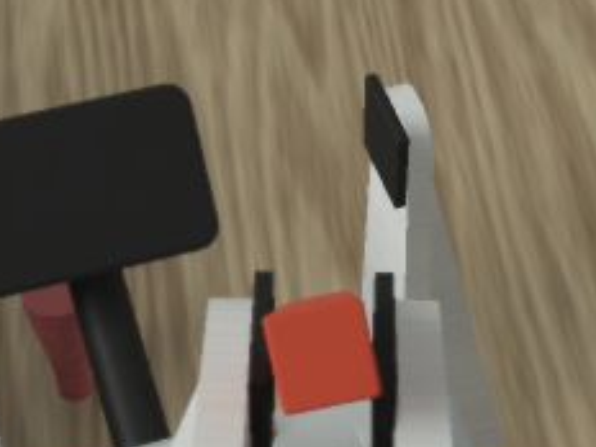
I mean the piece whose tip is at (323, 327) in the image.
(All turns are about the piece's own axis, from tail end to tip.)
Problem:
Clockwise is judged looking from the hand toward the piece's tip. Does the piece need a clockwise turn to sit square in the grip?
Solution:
yes
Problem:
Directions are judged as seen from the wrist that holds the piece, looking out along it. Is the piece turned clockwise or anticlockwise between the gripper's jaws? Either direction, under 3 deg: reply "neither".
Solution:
anticlockwise
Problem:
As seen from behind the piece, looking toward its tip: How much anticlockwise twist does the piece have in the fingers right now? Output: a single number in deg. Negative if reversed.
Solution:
12
